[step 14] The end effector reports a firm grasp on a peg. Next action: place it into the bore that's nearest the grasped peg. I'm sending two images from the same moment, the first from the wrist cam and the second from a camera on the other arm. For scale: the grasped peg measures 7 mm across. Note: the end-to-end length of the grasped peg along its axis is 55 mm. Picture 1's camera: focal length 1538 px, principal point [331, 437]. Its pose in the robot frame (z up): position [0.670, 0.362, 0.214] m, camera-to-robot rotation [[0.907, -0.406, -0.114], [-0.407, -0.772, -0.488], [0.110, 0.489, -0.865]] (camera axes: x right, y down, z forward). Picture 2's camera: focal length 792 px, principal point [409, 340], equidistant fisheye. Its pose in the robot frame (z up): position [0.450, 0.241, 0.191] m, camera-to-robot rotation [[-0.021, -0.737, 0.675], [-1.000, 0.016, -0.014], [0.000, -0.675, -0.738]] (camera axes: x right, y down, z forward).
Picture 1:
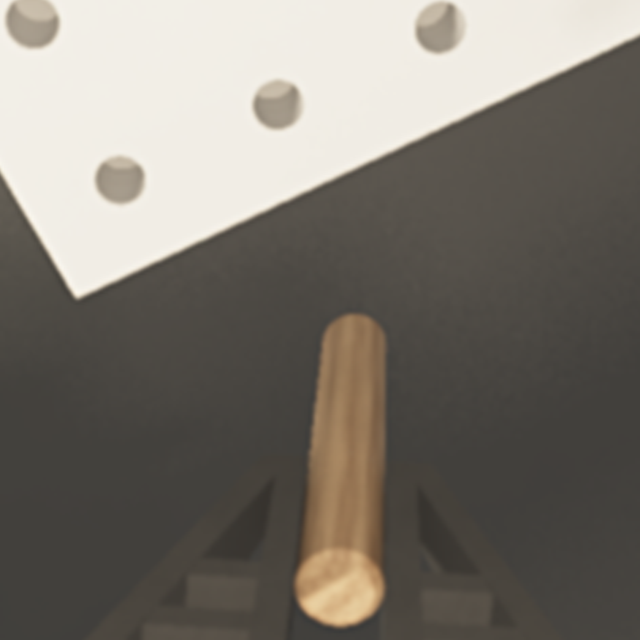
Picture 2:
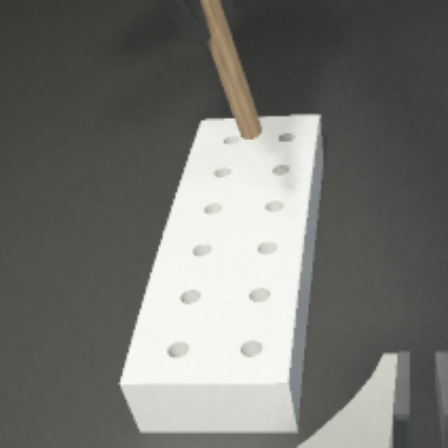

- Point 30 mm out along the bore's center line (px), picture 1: [297, 174]
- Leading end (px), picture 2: [252, 134]
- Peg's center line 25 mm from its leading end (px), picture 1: [348, 434]
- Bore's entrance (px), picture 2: [259, 294]
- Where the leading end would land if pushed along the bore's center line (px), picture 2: [276, 293]
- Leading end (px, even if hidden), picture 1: [354, 341]
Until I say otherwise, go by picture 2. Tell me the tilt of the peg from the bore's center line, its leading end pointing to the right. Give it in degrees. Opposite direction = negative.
9
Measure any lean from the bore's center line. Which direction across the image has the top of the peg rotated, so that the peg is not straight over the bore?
Left
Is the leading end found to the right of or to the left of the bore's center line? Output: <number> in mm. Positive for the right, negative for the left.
6
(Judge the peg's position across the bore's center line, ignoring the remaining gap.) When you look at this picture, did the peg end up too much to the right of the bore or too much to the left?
right
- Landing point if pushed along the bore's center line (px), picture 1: [298, 142]
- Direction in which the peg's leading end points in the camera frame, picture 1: [0.04, -0.42, 0.91]
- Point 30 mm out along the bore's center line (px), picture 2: [248, 231]
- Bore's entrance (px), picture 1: [278, 105]
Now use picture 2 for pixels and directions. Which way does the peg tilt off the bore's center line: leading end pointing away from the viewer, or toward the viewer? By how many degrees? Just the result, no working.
Away, 4°
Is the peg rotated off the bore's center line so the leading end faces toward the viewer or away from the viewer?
Away
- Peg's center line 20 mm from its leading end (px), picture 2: [234, 82]
